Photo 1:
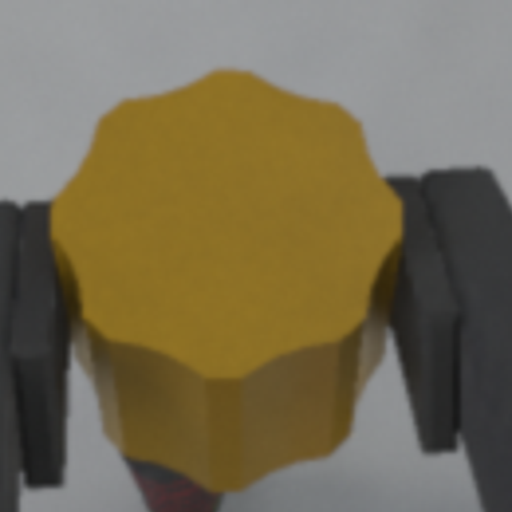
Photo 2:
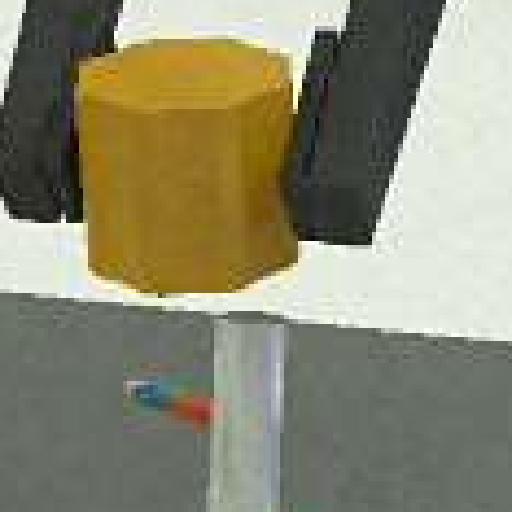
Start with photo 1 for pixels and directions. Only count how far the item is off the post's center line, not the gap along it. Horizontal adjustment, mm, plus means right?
-6 mm
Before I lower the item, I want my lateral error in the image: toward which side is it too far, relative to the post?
The right.
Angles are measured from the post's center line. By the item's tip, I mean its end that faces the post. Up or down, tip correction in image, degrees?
Up 15°
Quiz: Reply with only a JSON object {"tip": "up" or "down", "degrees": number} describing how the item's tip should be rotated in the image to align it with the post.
{"tip": "up", "degrees": 15}
